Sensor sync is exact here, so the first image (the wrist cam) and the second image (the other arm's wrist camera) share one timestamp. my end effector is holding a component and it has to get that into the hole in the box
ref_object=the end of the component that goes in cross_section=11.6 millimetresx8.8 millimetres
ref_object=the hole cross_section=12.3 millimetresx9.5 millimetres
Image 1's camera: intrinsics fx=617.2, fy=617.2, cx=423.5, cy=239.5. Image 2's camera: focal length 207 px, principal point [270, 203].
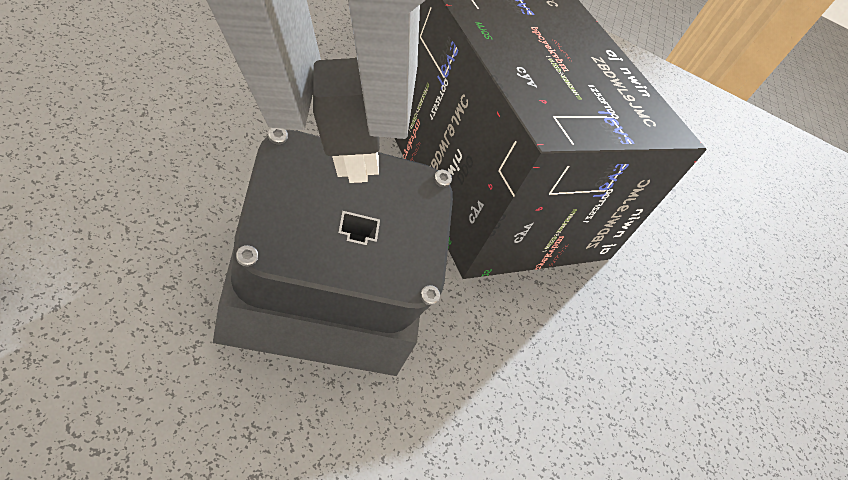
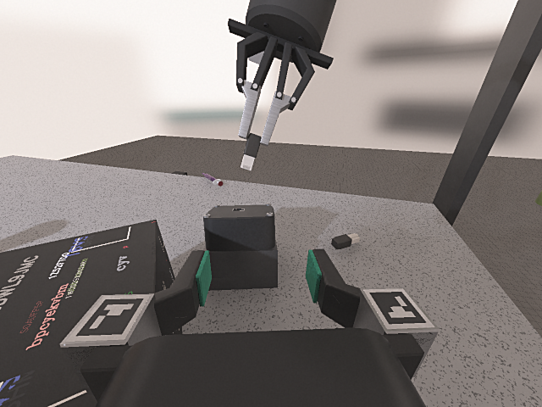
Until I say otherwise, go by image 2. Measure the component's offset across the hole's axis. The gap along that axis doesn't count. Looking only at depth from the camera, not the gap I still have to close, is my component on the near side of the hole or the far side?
It's on the far side.
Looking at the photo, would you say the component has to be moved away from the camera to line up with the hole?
No
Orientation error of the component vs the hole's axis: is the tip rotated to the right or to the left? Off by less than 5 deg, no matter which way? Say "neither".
left
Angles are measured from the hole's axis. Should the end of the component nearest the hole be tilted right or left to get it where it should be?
right
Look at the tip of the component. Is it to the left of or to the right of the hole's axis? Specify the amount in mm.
10 mm right
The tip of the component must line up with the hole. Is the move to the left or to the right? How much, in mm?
10 mm left
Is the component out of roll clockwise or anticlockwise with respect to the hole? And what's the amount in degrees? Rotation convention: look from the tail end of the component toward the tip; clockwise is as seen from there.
10 deg anticlockwise
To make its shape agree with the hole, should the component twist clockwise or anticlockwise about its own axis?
clockwise
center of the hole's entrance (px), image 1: [359, 226]
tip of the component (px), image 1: [358, 166]
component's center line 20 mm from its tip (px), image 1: [349, 124]
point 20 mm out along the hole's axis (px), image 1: [372, 201]
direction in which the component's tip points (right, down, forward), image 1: [0.01, 0.42, 0.91]
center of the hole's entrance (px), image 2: [238, 209]
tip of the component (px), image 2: [245, 169]
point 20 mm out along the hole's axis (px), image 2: [237, 192]
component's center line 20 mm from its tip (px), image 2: [250, 151]
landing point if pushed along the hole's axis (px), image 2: [247, 208]
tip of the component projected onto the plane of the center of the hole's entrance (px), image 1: [330, 230]
